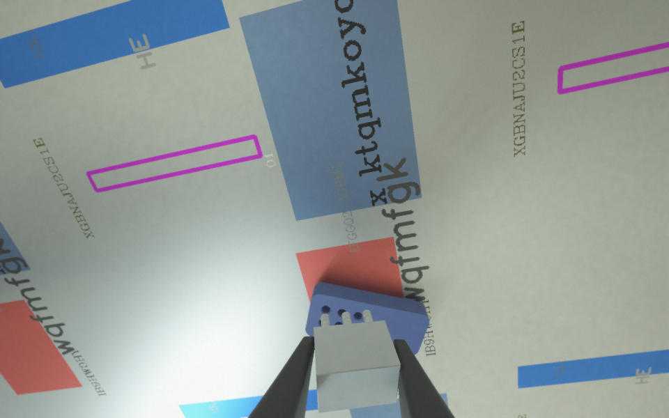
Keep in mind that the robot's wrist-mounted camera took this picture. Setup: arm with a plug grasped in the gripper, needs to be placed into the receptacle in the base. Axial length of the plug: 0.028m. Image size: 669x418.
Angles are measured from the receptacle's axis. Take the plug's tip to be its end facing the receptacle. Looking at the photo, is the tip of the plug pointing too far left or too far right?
It's pointing too far left.
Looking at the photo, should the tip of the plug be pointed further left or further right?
It should be pointed further right.
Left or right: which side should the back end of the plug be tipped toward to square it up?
Left
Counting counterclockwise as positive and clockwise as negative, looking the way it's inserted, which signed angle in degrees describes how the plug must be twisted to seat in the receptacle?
-11.6°
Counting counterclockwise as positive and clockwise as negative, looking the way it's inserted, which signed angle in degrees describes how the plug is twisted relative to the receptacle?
11.6°
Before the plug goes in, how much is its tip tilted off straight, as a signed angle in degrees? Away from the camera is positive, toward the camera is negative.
-2.7°
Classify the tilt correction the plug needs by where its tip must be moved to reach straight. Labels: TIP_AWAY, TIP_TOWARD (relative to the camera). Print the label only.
TIP_AWAY
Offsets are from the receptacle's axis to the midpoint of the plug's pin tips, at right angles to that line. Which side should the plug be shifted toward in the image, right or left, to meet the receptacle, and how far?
Left, 2 mm
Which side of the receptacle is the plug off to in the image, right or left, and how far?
Right, 2 mm
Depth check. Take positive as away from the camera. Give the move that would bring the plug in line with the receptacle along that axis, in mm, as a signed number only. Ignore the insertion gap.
+20
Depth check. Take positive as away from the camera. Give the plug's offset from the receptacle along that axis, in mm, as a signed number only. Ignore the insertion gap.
-20
